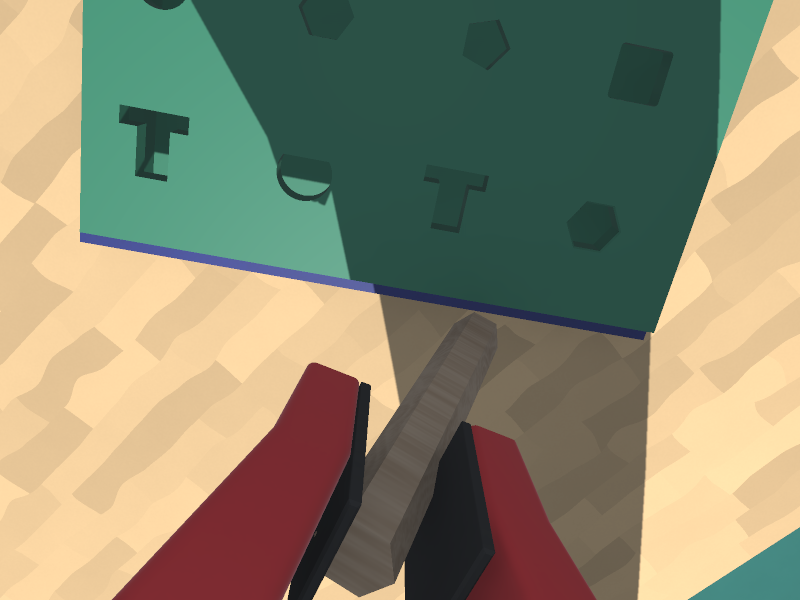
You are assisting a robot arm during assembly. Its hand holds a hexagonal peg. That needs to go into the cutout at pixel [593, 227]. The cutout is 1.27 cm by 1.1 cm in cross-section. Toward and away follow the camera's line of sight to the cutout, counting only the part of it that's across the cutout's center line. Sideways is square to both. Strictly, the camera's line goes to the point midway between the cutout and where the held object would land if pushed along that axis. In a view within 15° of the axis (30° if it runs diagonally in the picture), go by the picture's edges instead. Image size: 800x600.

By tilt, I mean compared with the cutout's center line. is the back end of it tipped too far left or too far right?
left
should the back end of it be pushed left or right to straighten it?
right
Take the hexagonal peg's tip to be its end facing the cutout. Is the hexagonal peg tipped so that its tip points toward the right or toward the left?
Its tip points toward the right.
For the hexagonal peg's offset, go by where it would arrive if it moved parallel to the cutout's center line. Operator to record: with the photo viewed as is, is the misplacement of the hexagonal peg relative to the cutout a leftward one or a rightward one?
Leftward
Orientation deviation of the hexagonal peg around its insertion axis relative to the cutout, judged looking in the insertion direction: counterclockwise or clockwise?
clockwise
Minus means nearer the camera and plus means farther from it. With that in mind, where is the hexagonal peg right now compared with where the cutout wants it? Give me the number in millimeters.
+8.2 mm
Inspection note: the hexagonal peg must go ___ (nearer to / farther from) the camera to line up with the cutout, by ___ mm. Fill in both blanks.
Nearer to, 8.2 mm
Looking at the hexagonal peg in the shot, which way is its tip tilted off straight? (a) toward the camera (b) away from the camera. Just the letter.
b
